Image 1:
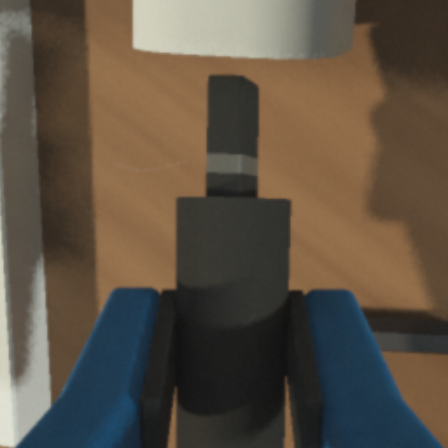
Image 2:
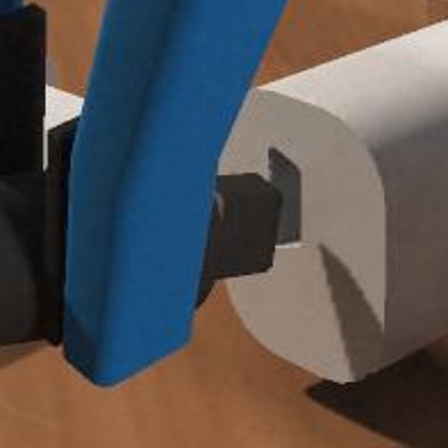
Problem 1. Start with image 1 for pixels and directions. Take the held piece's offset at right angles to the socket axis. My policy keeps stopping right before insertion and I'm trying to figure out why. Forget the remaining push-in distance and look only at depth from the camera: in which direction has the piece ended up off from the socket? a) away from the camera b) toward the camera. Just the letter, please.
a
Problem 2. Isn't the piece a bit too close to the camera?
No
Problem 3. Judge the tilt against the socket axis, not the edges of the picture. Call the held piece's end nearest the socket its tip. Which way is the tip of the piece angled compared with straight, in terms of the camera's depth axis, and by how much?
Away from the camera, 16°
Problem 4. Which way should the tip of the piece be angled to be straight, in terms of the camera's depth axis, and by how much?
Toward the camera, 16°
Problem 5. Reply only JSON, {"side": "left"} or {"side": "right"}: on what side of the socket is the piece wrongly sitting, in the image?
{"side": "right"}
